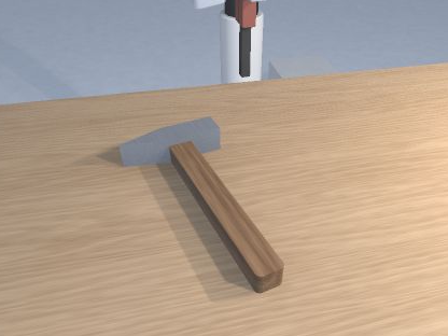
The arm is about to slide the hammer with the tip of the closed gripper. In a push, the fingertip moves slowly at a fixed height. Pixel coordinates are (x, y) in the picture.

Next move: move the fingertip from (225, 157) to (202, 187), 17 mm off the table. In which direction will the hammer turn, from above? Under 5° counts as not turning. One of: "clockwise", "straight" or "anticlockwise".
clockwise
